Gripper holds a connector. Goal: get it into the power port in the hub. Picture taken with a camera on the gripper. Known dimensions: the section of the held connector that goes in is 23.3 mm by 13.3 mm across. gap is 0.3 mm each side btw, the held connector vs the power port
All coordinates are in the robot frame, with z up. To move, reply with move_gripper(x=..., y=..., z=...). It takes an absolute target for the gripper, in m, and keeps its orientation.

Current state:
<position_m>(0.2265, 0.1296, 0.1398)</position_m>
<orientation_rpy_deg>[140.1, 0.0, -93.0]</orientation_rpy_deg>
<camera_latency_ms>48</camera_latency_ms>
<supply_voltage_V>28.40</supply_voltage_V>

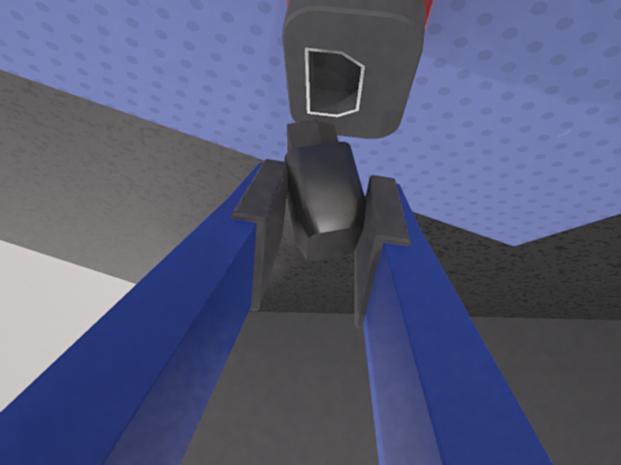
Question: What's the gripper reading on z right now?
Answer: 0.1398 m
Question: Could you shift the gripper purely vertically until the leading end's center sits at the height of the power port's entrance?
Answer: move_gripper(x=0.2265, y=0.1296, z=0.1282)
